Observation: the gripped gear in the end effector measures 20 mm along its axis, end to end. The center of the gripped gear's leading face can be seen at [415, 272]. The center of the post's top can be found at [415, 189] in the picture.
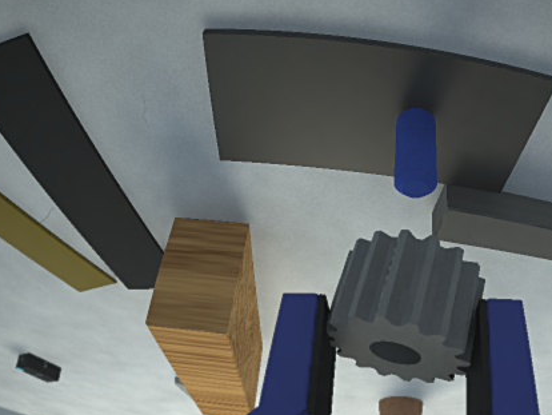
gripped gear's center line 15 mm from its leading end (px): [400, 331]
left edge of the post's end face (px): [402, 189]
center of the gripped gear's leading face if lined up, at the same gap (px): [414, 251]
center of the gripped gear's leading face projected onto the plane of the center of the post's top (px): [416, 213]
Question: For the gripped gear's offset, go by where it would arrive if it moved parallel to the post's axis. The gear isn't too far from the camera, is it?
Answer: Yes, it is.
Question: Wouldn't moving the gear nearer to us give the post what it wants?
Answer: Yes
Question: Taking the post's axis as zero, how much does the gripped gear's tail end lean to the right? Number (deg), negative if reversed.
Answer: -11
